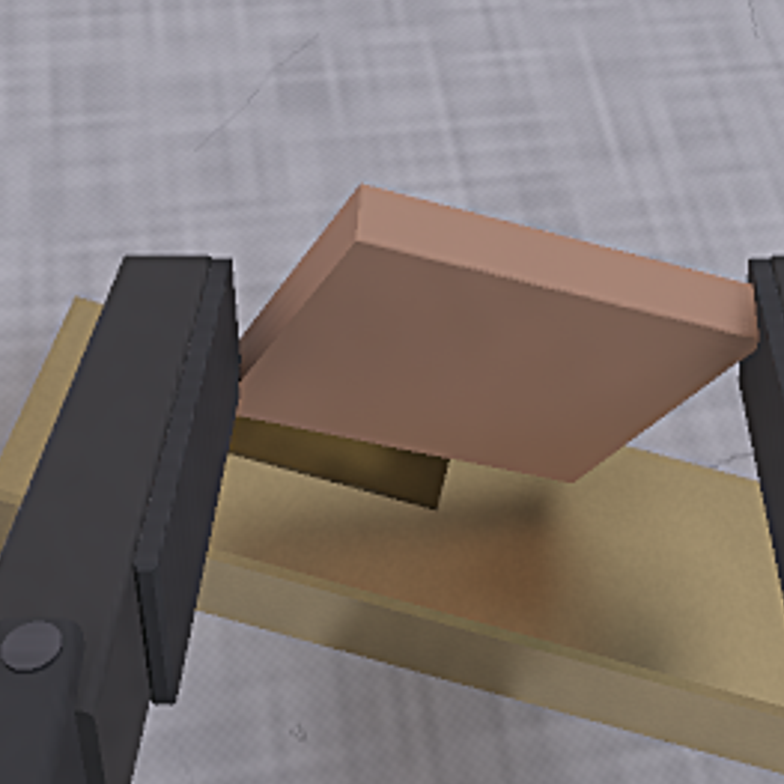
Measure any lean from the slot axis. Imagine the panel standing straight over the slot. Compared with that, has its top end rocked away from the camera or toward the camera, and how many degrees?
Toward the camera, 3 degrees.
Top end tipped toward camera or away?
toward
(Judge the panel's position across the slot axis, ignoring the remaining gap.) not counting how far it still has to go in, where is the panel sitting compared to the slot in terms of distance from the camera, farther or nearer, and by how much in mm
nearer, 4.0 mm
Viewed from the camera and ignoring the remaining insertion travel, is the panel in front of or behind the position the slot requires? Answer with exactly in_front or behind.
in_front
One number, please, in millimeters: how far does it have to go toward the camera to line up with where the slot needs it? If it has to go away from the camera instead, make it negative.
-4.0 mm
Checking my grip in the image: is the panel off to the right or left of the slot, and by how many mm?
Right, 16.8 mm
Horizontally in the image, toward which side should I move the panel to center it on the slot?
The left.
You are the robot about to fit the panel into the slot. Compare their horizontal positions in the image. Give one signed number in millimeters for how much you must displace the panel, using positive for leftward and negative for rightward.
+16.8 mm
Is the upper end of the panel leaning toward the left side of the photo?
No
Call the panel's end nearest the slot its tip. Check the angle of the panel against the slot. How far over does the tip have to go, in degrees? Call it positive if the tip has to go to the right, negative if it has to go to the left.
+18°
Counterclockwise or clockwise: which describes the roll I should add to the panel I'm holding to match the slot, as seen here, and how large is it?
Clockwise, 13°.
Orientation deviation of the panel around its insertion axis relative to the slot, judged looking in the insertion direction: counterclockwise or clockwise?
counterclockwise
